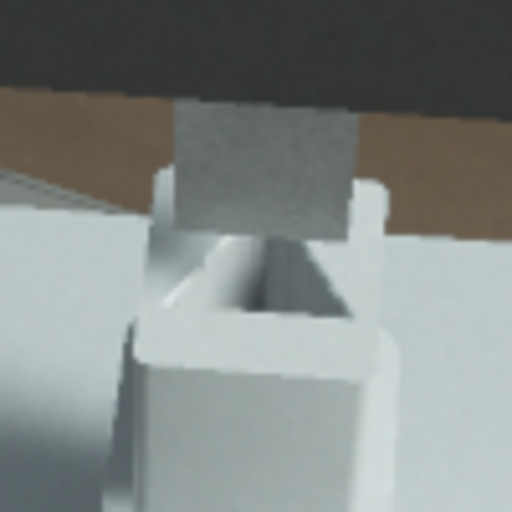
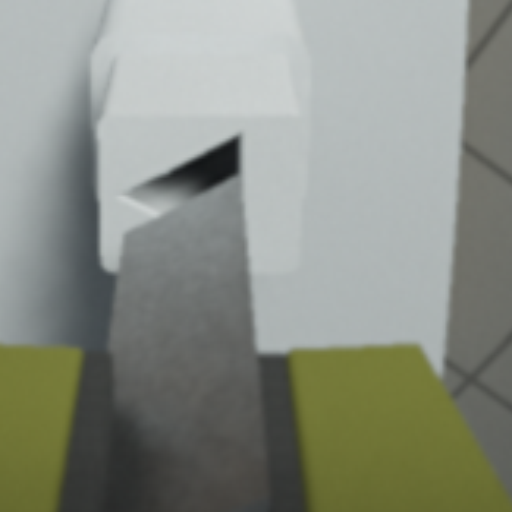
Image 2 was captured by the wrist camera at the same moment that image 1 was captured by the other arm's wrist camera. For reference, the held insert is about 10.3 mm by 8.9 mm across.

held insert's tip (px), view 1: (263, 200)
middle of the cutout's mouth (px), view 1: (262, 270)
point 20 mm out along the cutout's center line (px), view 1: (276, 31)
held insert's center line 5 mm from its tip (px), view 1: (266, 141)
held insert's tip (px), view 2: (201, 233)
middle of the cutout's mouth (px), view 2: (200, 196)
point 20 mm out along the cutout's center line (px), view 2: (201, 322)
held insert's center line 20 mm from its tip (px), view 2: (202, 377)
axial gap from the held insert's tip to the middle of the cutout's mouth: 6 mm
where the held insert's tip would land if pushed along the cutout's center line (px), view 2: (201, 198)
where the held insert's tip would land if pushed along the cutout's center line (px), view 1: (259, 270)
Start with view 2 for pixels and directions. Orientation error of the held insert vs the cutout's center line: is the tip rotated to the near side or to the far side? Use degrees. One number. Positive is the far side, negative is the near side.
0.0
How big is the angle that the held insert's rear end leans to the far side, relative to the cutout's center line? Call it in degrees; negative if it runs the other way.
0.0
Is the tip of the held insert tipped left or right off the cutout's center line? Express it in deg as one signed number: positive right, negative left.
-0.1
